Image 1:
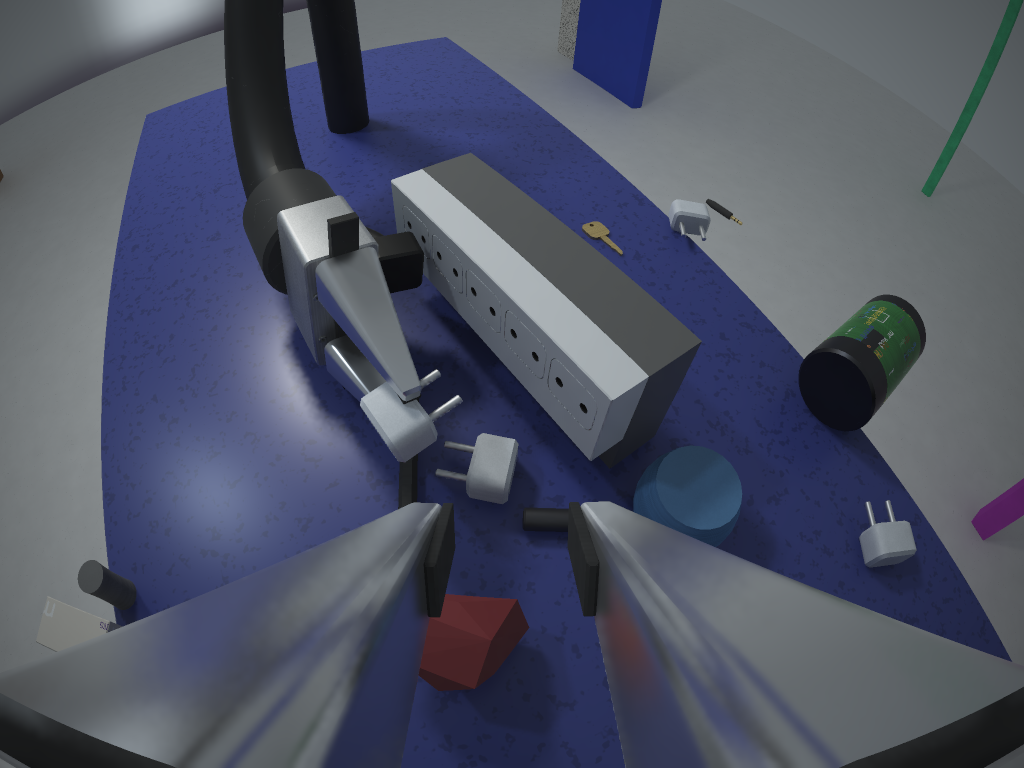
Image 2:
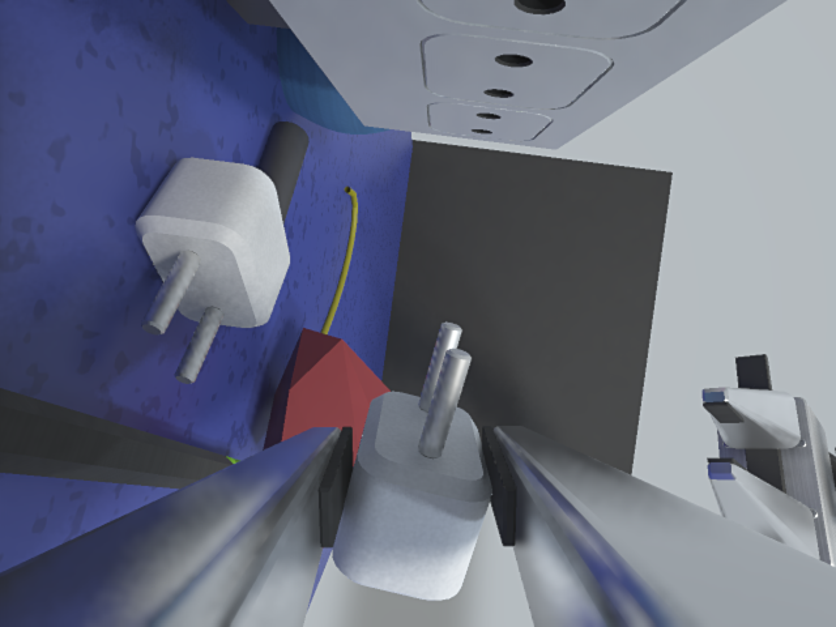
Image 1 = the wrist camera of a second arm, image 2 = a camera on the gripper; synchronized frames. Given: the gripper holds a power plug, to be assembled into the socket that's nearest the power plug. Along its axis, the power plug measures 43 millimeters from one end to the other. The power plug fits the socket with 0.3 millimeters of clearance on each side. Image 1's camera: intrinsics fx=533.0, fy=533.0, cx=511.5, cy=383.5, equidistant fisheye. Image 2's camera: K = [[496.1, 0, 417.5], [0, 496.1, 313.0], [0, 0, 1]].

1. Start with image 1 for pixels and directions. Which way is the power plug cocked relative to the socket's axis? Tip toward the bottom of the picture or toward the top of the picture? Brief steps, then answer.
Tip at (449, 385)
30 mm back along its center line: (400, 418)
If it were straight, that would be at (397, 413)
The difference has a component of 6.0 px toward the bottom of the picture
At about 2.05 px/mm, that's 6.0 / 2.05 = 2.9 mm
Its rear end leans asin(2.9 / 30) = 6° that way, so its tip points toward the top of the picture
So: up
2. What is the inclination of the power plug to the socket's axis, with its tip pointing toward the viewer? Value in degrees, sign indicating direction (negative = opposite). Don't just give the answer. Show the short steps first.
If it were straight, the power plug would be seen about 74° from end-on
It's seen about 80° from end-on
Its rear end leans 80 - 74 = 6° away from the viewer, so its tip points toward the viewer
So: 6
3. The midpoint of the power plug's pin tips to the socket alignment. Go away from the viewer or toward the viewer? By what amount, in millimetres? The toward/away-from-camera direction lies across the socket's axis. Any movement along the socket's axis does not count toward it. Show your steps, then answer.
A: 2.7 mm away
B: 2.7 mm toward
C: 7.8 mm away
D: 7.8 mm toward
Image 1: tip at (449, 385), socket at (524, 345)
Image 2: tip at (455, 337), socket at (505, 79)
Let g be the gap along the axis, d the offset away from image 1's camera, and s the offset downward in image 1
s ≈ 0.0 mm
In image 1 it looks 42.3 mm out along the axis: 0.9 g + 0.43 d = 42.3
In image 2 it looks -2.1 mm across the axis (right is positive): -0.79 d - 0.61 s = -2.1
Solving: g = 45.7 mm, d = 2.7 mm
So: B
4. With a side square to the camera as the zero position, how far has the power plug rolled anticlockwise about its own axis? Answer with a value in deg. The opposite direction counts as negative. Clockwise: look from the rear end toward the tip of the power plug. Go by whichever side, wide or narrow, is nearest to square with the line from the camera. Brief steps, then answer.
Across its tip, its midline runs from (436, 369) to (462, 401)
Square to the camera, that would run from (436, 365) to (462, 404)
So it's rolled about 29° anticlockwise
So: 29
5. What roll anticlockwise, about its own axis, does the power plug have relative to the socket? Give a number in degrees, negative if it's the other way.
-3
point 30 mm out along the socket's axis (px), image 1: (476, 370)
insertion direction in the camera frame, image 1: [0.81, -0.46, 0.38]
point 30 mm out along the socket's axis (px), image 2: (479, 254)
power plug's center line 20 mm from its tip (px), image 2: (426, 434)
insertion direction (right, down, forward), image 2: [0.13, -0.98, -0.18]
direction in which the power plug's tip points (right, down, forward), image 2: [0.26, -0.94, -0.21]
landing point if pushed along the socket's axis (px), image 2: (493, 74)
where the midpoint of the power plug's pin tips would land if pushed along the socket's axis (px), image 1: (522, 345)
